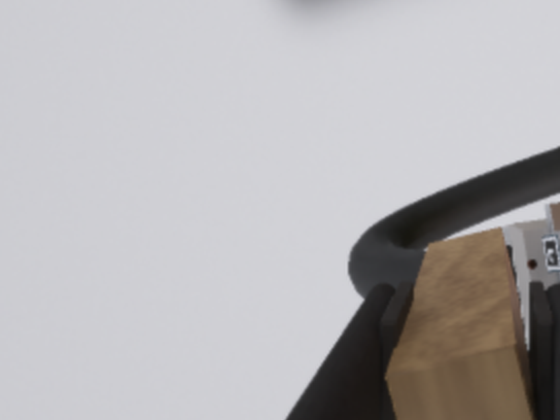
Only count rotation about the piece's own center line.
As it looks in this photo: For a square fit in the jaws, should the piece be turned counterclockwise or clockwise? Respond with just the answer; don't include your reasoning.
Clockwise

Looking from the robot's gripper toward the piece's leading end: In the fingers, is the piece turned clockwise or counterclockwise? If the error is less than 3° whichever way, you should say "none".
Counterclockwise

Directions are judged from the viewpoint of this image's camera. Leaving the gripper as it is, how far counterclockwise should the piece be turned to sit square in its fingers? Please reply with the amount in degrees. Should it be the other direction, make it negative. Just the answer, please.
-14

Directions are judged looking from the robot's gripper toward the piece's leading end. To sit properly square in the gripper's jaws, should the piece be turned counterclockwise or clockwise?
Clockwise
